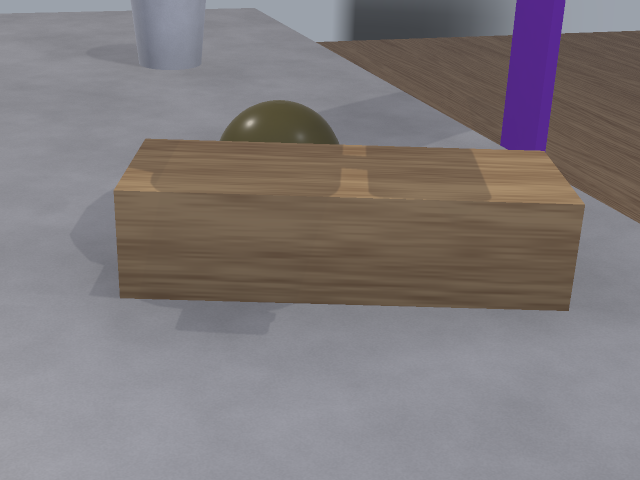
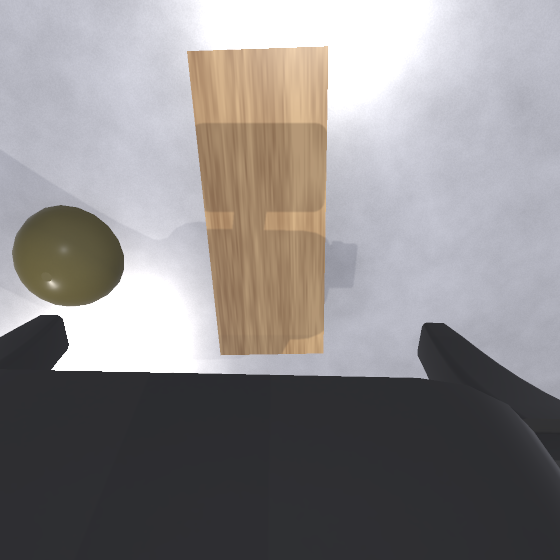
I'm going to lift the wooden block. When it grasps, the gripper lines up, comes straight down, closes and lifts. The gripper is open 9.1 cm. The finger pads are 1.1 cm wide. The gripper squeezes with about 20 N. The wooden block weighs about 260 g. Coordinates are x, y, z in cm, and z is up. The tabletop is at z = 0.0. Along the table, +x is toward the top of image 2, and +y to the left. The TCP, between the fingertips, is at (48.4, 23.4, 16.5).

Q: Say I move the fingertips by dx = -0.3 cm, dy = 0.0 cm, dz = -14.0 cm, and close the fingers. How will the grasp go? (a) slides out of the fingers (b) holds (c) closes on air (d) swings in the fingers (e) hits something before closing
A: b
